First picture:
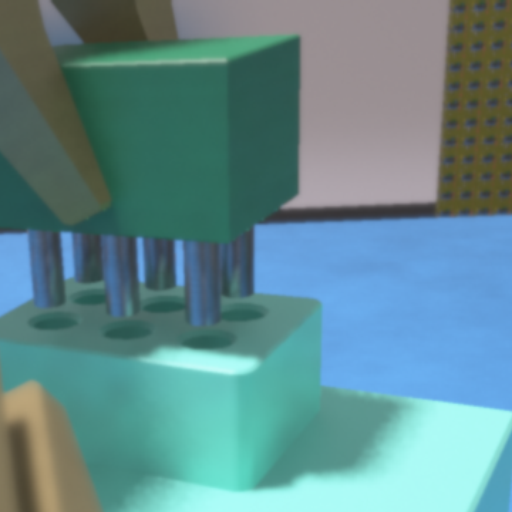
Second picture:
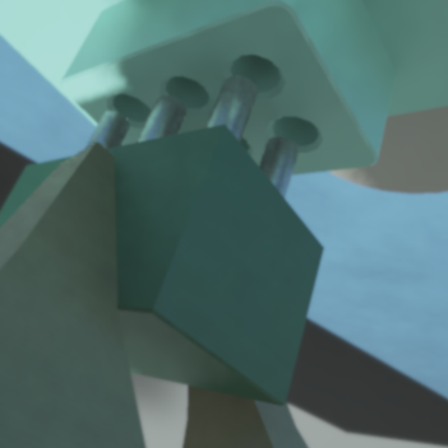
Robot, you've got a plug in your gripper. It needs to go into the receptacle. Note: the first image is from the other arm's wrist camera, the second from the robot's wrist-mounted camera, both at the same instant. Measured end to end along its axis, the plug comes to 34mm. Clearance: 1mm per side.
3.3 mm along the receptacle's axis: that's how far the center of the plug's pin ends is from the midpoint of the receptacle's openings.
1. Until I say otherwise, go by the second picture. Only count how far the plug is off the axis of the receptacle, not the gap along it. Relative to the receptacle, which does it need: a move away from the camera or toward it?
away

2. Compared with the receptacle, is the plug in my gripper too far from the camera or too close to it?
It's too close to the camera.

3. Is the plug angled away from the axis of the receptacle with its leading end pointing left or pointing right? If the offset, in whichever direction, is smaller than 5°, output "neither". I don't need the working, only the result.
neither

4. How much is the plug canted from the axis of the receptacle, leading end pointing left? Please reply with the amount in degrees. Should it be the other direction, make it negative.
0

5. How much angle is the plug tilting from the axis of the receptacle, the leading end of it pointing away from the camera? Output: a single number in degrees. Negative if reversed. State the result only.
0

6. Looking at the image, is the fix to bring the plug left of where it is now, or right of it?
The fix is to bring it right.
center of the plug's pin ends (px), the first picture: (142, 297)
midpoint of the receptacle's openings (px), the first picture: (146, 316)
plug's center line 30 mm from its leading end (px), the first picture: (132, 83)
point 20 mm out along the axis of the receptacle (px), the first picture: (140, 180)
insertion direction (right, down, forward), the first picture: [0.09, 0.92, 0.37]
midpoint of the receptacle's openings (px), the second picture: (207, 122)
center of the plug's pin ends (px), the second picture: (194, 133)
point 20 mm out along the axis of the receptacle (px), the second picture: (163, 232)
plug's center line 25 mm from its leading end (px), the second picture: (133, 279)
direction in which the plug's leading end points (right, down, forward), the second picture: [0.34, -0.84, 0.42]
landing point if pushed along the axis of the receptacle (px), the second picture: (201, 117)
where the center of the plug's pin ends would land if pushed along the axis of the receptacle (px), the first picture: (143, 319)
